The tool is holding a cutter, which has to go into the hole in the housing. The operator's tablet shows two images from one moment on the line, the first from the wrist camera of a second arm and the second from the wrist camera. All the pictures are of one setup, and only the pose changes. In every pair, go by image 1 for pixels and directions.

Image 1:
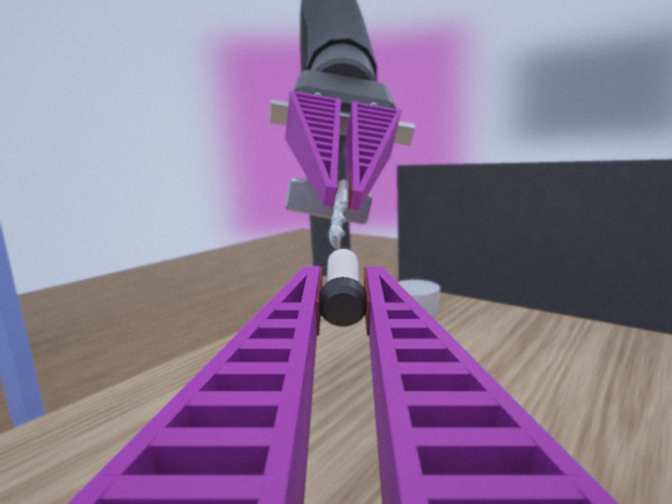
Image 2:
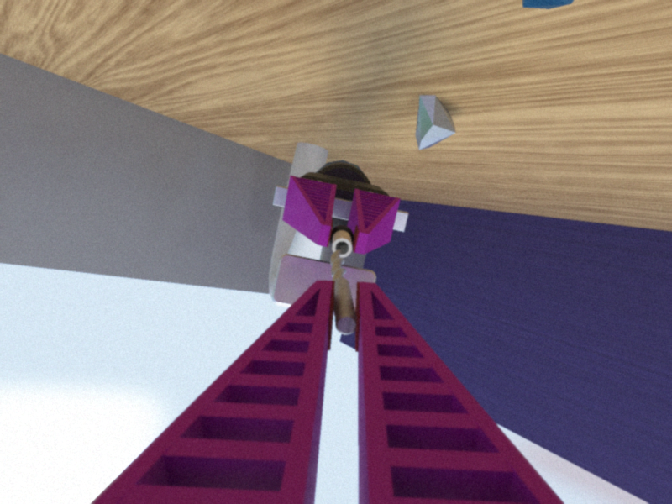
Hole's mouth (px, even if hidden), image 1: (343, 262)
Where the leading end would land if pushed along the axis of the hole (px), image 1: (335, 260)

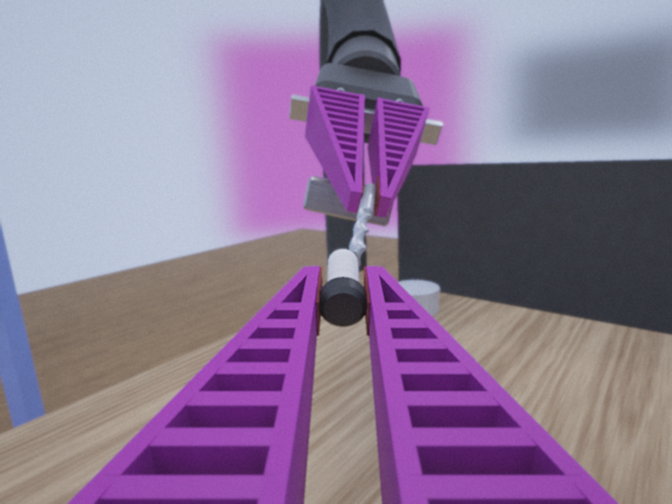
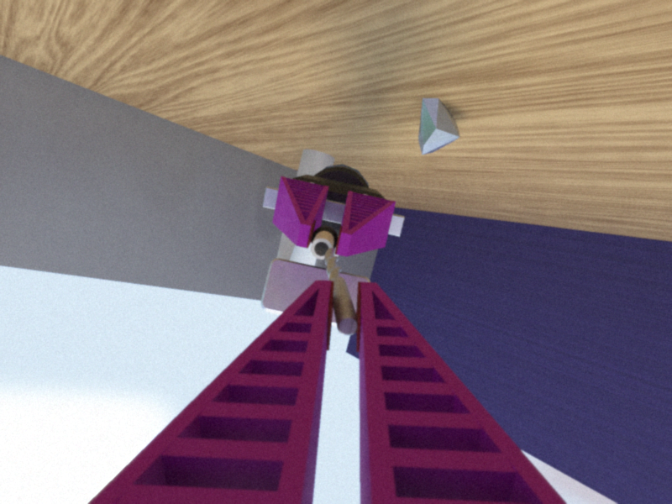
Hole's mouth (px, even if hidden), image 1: (343, 262)
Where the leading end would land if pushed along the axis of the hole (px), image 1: (355, 259)

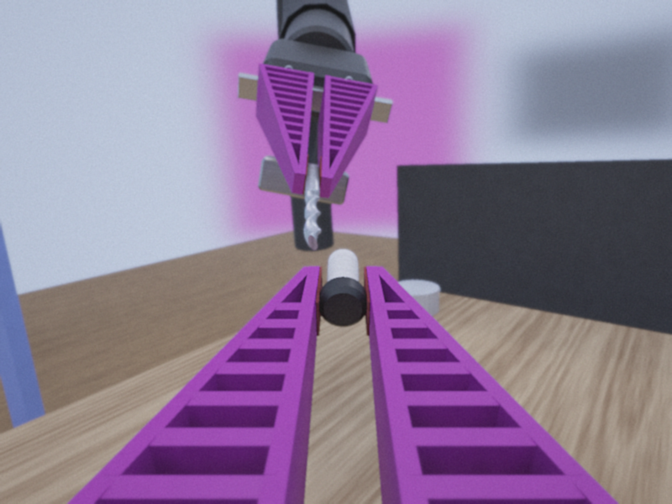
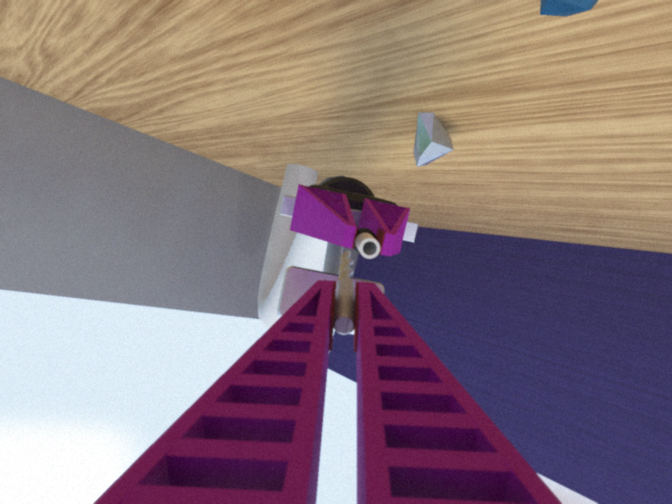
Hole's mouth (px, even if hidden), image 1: (343, 262)
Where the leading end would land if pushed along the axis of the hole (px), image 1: (311, 249)

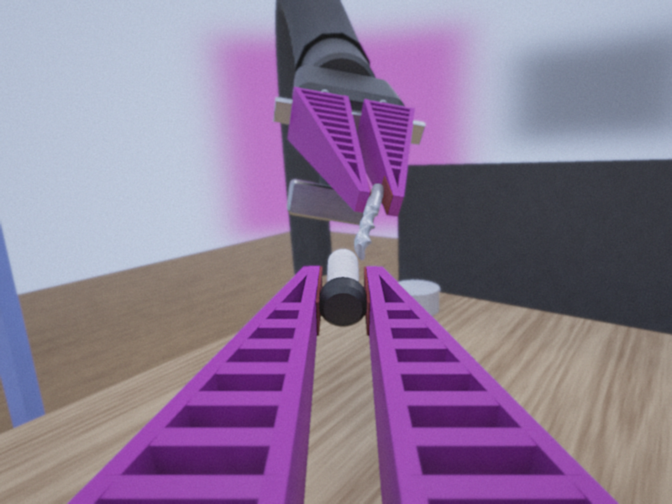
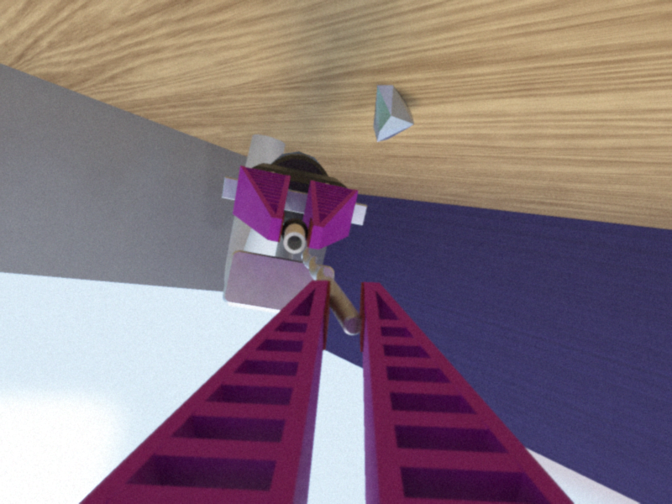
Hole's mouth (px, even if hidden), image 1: (343, 262)
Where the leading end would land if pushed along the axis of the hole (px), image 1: (360, 252)

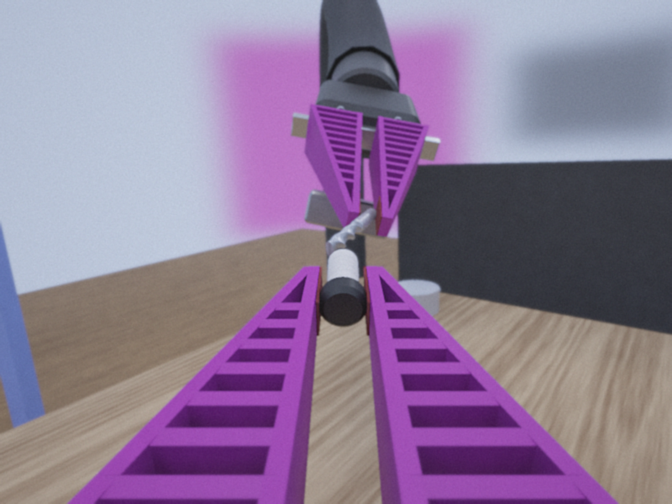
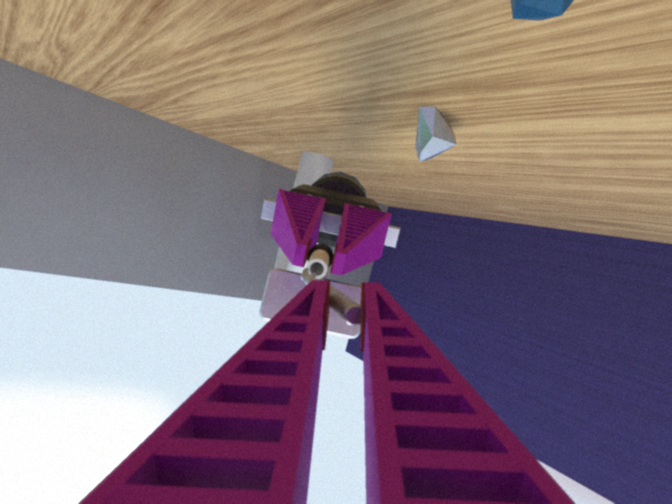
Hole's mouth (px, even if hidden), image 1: (343, 262)
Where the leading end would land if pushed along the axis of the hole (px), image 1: (329, 258)
